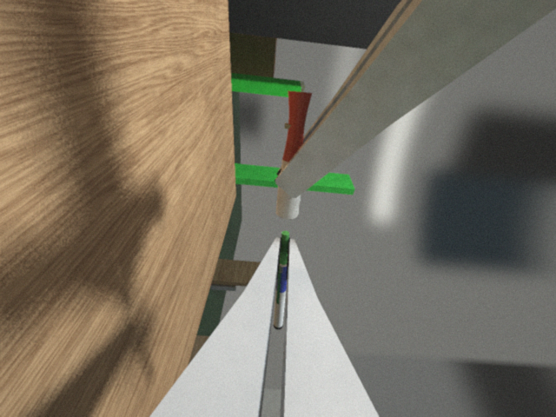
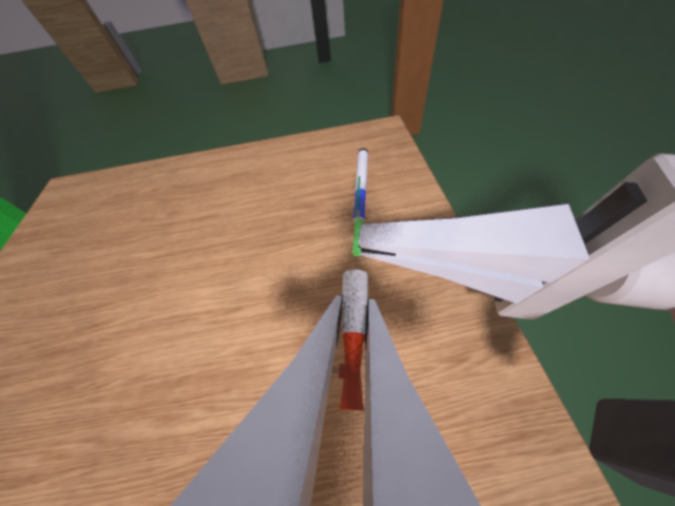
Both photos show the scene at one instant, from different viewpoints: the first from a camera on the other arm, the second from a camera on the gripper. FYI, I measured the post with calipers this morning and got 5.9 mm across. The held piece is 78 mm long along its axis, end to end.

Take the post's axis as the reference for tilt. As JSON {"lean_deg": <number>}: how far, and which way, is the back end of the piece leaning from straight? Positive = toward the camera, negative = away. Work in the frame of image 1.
{"lean_deg": 2}
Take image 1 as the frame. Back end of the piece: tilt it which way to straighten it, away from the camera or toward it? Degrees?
Away from the camera, 2°
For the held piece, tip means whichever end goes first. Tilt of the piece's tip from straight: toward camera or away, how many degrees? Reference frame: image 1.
Away, 2°
